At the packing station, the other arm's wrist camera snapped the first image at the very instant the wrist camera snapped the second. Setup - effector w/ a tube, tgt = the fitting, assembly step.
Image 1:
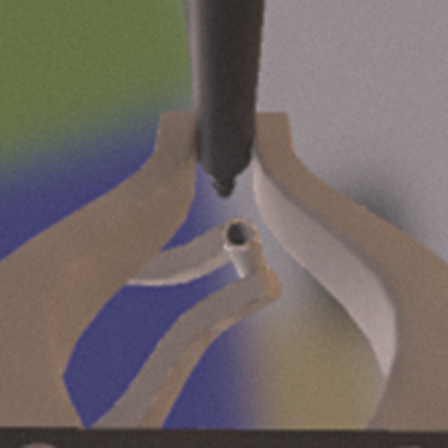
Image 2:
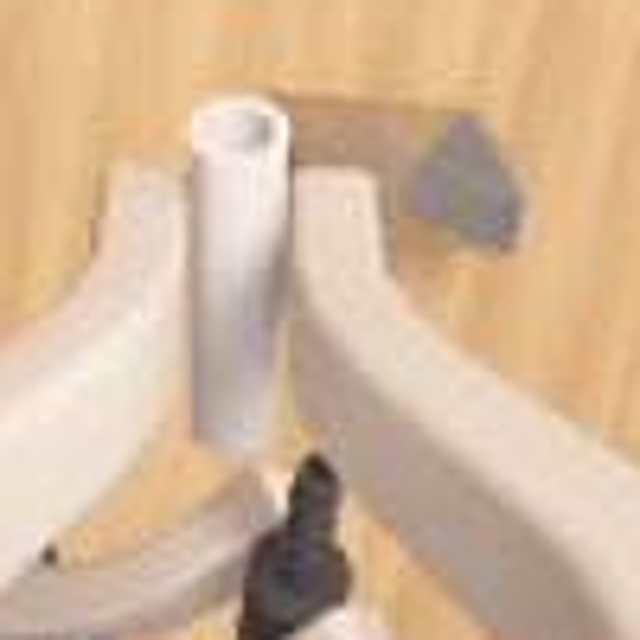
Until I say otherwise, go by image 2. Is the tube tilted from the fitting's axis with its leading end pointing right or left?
right
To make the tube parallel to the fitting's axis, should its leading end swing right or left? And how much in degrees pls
left, 4°
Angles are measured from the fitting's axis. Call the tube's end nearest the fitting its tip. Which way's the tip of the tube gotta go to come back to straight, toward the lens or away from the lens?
Away
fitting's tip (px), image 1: (224, 189)
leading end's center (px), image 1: (238, 233)
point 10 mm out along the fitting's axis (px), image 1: (224, 204)
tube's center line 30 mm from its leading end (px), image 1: (251, 266)
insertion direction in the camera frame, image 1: [-0.01, -0.41, -0.91]
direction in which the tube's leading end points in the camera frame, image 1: [-0.14, -0.41, -0.90]
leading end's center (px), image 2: (231, 426)
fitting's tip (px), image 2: (320, 469)
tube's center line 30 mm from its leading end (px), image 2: (237, 191)
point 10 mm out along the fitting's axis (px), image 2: (331, 413)
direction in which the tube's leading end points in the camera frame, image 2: [0.00, 0.72, 0.69]
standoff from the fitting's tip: 7 mm
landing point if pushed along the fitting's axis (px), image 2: (227, 464)
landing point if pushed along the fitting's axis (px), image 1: (239, 224)
